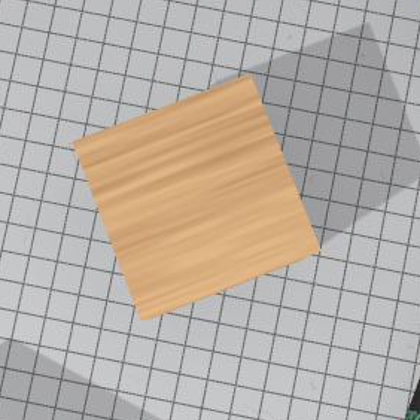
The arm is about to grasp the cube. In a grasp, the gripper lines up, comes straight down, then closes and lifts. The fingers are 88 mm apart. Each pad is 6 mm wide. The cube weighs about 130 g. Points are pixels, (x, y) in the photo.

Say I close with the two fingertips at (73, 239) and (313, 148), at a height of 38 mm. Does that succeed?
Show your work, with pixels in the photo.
Way in: clear.
The fingers overlap it by 22 mm from their tips.
Width at the pads: 60 mm
Once gripped, the pads press on it head-on.
Weight: about 130 g
Center of mass: (196, 207), 4 mm horizontally from the middle of where it's gripped
The pads can hold that.
Answer: Yes.
